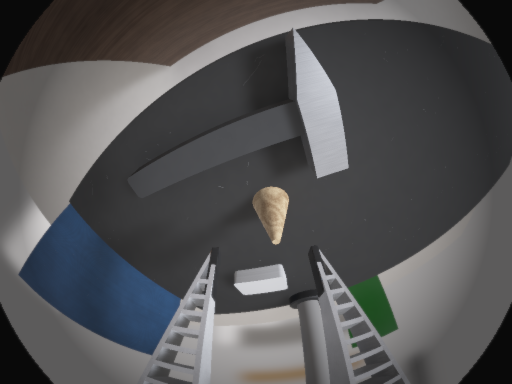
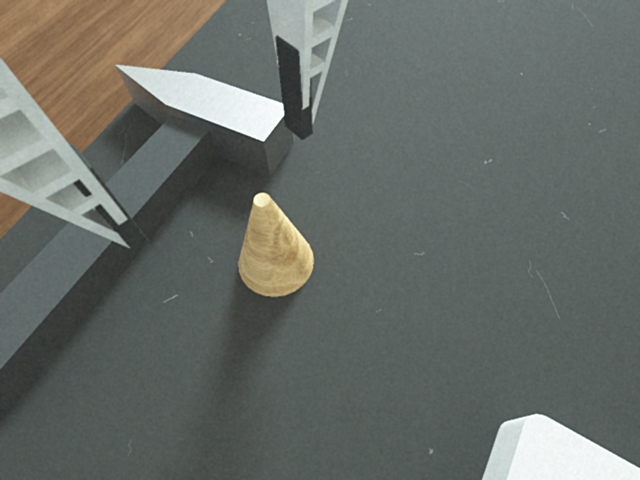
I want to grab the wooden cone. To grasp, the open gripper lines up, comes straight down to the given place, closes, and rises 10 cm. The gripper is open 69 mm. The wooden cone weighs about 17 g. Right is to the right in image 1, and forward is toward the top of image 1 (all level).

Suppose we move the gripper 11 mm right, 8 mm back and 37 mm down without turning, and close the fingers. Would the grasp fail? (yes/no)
no

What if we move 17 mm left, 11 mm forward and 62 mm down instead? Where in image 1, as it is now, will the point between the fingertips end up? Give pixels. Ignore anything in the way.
[244, 194]

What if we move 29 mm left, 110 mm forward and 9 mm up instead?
[199, 89]

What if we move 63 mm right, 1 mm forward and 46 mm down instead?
[325, 210]

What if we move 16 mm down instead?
[264, 236]
